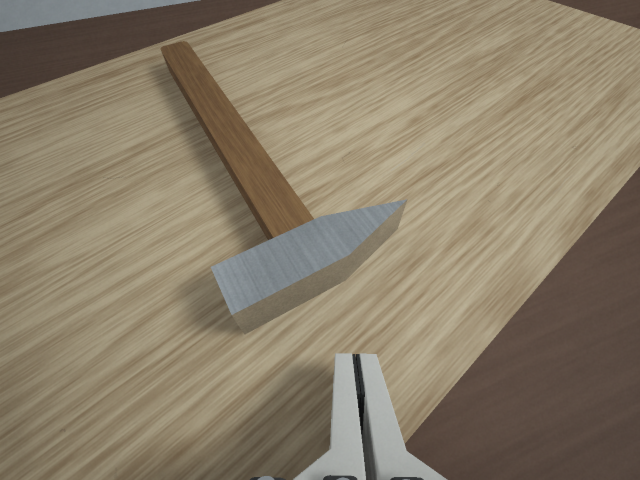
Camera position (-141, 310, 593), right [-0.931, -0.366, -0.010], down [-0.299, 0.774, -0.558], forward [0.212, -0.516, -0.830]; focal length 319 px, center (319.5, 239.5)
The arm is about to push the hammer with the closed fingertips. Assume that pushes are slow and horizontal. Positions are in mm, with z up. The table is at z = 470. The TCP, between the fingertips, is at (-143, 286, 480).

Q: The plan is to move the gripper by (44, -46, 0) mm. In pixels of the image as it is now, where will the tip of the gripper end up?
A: (292, 232)

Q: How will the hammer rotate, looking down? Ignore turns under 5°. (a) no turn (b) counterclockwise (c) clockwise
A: a

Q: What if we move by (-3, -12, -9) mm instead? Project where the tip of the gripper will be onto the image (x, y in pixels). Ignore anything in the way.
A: (371, 352)

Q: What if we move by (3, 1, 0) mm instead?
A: (345, 375)
